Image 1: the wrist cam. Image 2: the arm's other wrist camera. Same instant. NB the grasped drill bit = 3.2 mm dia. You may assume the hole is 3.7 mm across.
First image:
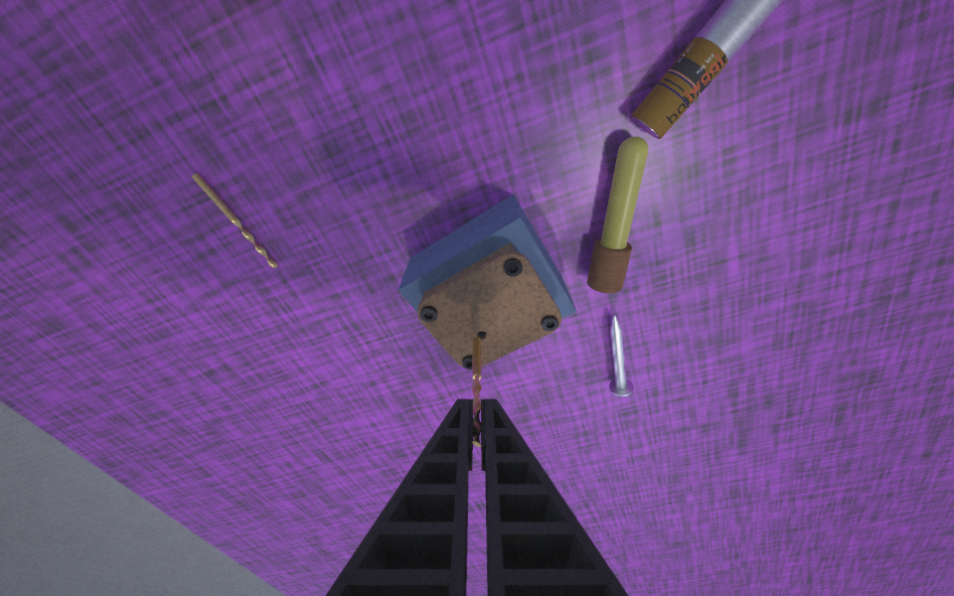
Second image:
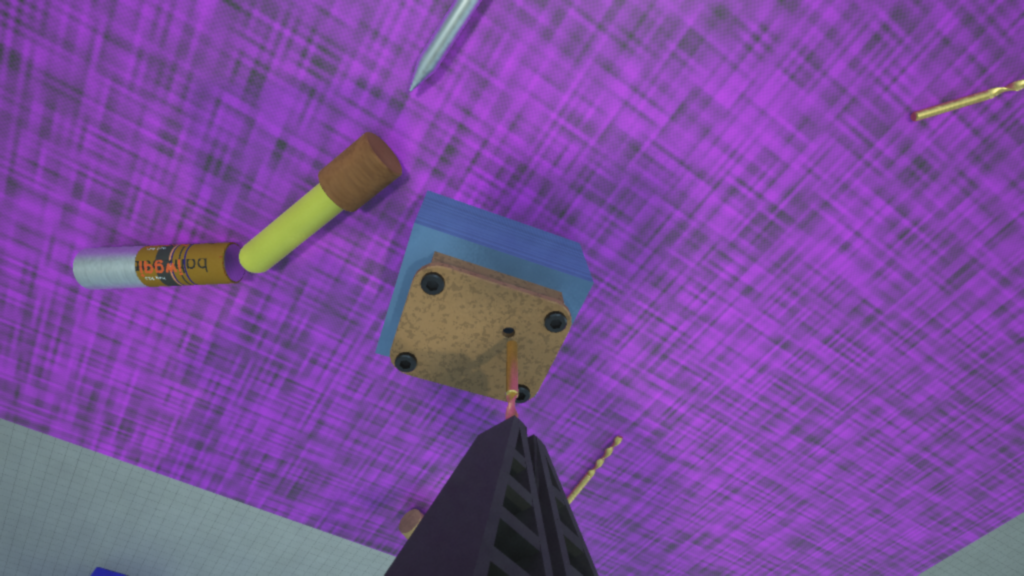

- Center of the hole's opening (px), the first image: [481, 335]
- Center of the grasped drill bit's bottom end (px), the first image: [477, 339]
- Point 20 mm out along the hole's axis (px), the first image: [482, 370]
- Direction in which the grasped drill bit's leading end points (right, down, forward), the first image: [0.00, -0.49, 0.87]
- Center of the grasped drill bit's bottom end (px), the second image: [512, 344]
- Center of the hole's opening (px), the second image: [508, 333]
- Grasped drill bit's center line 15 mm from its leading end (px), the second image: [512, 377]
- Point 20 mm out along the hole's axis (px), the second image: [509, 376]
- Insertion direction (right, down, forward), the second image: [-0.02, -0.48, 0.88]
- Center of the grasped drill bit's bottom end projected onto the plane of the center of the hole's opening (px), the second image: [511, 337]
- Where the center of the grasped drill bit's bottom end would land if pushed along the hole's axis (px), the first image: [477, 334]
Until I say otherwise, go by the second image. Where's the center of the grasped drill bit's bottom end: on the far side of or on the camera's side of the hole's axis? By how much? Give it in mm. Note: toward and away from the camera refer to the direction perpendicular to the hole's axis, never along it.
2 mm to the far side
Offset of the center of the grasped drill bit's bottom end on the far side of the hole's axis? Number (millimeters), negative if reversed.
+2
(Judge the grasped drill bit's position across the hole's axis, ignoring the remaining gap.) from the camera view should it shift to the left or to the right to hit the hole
to the left
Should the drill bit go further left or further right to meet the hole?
left
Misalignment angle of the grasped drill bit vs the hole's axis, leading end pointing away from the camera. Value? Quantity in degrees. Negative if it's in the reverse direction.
-0.9
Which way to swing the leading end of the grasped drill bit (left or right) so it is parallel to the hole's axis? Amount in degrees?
1.4° left
